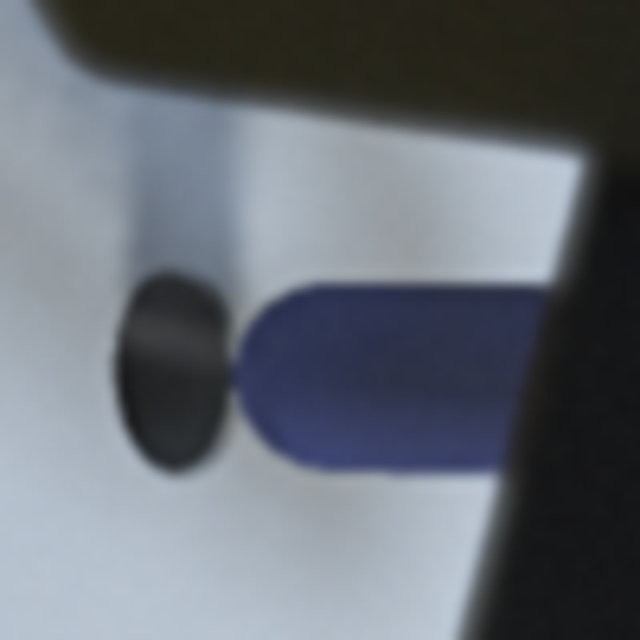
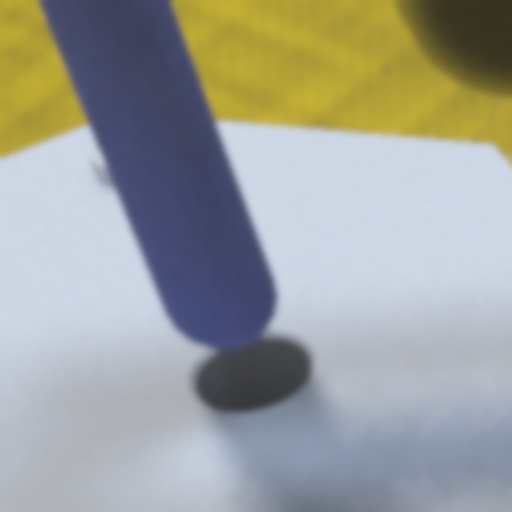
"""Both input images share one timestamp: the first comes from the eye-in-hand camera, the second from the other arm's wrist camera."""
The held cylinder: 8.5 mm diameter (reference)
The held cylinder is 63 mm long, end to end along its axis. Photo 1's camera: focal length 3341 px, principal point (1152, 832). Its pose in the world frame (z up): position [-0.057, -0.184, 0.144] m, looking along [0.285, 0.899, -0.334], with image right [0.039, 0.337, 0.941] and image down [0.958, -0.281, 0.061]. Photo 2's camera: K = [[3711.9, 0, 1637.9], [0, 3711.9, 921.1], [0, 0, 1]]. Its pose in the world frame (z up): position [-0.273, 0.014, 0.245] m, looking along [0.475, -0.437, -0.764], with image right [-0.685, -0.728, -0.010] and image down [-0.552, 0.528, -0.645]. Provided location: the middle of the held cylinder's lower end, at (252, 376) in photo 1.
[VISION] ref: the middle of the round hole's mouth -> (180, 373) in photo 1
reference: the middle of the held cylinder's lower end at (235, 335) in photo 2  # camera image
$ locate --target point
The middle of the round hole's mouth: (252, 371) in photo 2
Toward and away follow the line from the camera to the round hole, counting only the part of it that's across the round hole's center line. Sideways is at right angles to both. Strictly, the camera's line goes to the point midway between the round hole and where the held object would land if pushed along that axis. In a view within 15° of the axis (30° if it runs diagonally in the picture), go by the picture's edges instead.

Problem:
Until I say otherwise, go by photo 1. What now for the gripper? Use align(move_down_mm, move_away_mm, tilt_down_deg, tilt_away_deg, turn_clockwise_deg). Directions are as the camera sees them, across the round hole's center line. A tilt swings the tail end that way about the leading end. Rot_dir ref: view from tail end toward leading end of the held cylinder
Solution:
align(-0.1, -0.2, 0, 0, 0)
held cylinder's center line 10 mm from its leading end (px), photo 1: (445, 379)
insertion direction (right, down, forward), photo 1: [-0.94, -0.06, 0.33]
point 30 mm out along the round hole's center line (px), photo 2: (130, 57)
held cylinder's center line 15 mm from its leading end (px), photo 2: (175, 182)
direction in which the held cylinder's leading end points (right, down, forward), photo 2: [0.01, 0.64, 0.76]
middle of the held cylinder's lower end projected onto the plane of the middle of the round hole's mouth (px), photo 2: (249, 371)
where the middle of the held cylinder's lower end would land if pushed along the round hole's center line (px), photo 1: (183, 375)
